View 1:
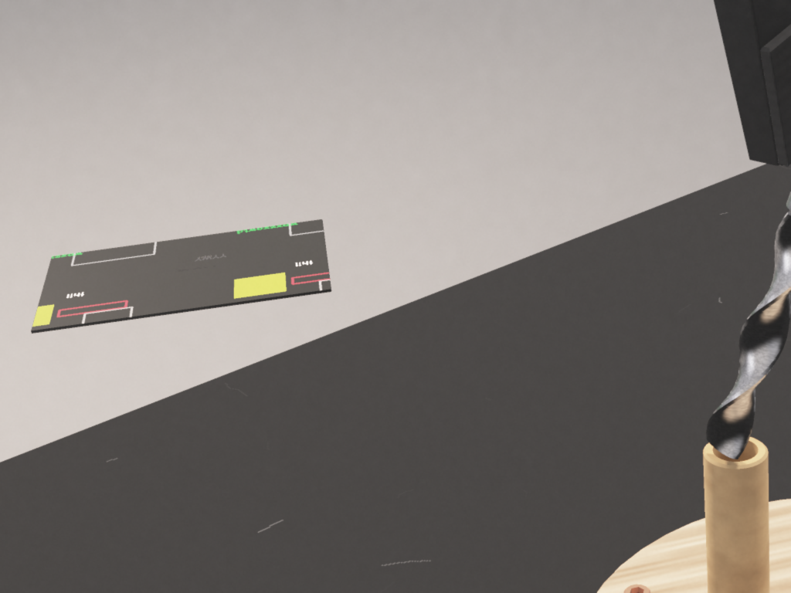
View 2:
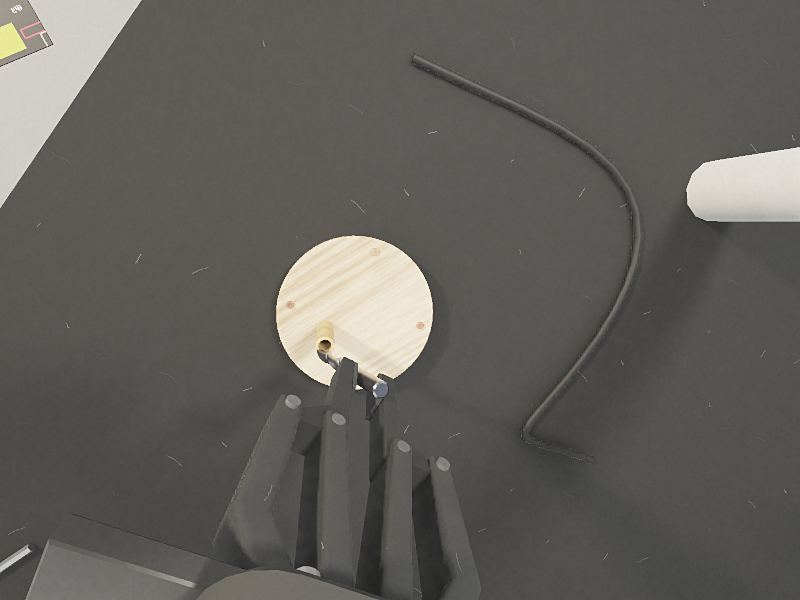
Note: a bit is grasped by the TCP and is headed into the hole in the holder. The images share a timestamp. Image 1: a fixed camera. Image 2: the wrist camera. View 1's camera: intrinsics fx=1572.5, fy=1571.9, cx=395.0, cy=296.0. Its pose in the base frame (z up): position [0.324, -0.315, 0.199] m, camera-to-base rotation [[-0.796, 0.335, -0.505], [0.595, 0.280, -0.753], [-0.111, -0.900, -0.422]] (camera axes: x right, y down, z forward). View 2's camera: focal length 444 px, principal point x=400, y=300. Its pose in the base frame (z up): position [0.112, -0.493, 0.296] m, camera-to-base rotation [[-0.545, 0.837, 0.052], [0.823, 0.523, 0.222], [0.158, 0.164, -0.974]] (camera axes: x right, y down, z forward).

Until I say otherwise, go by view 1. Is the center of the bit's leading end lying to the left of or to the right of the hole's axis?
Left
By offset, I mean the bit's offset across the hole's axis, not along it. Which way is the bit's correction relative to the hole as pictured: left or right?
Right
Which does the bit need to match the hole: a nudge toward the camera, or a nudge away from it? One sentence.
It needs a nudge away from the camera.
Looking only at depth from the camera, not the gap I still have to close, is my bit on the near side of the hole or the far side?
It's on the near side.
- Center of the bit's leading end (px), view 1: x=722, y=447
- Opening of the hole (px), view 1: x=735, y=449
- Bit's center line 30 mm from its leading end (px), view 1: x=784, y=277
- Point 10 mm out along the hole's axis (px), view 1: x=734, y=393
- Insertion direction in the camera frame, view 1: [0.11, 0.90, 0.42]
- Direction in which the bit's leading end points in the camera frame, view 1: [-0.21, 0.87, 0.45]
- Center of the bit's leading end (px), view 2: x=322, y=353
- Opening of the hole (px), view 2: x=324, y=346
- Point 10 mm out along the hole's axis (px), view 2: x=324, y=351
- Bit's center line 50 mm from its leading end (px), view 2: x=358, y=375
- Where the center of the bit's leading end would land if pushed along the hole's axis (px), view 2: x=322, y=351
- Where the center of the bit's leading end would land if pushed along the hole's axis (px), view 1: x=722, y=459
